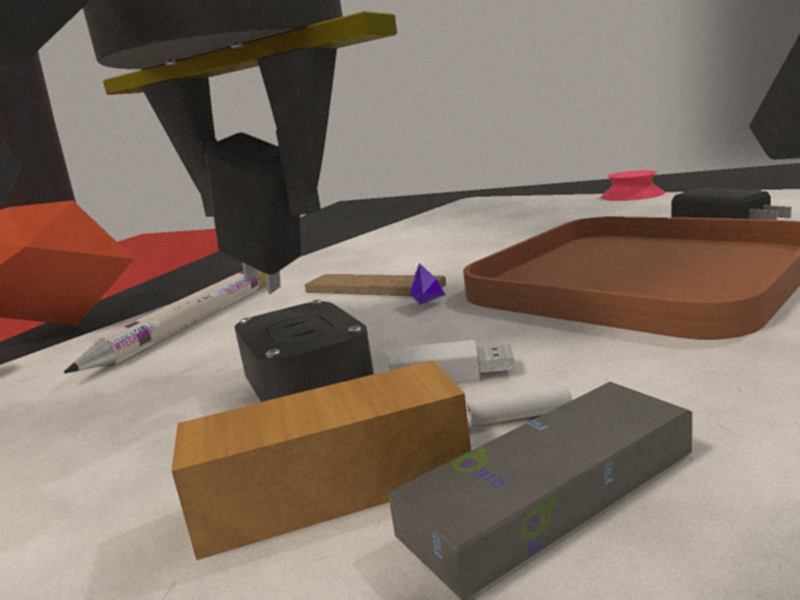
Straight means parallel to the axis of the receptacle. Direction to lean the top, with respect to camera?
Away from the camera.
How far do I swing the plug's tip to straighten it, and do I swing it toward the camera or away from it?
24.4°, toward the camera
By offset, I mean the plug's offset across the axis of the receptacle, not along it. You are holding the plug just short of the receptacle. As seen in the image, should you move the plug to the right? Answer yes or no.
Yes
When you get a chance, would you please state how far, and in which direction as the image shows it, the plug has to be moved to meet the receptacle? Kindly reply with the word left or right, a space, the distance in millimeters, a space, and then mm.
right 10.2 mm
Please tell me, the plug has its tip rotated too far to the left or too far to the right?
Too far to the left.
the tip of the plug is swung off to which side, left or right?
left
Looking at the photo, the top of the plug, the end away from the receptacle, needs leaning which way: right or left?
left
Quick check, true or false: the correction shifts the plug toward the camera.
True
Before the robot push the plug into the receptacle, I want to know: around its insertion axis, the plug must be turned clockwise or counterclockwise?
Clockwise
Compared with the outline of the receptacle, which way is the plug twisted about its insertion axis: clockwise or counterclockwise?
It's twisted counterclockwise.
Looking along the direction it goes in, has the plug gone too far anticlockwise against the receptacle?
Yes
